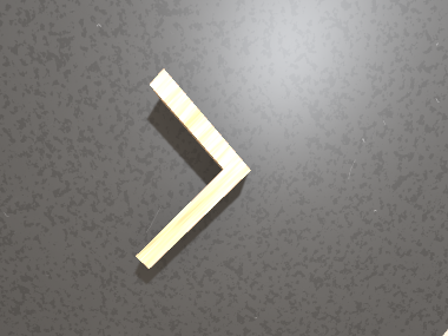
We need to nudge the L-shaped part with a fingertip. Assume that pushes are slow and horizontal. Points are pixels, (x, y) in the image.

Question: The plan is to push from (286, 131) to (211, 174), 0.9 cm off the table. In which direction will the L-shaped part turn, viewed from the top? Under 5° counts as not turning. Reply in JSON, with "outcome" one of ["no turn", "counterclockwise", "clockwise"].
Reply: {"outcome": "no turn"}

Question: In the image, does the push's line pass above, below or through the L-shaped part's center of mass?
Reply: Through it

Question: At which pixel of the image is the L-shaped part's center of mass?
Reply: (195, 179)

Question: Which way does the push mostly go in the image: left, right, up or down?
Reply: left
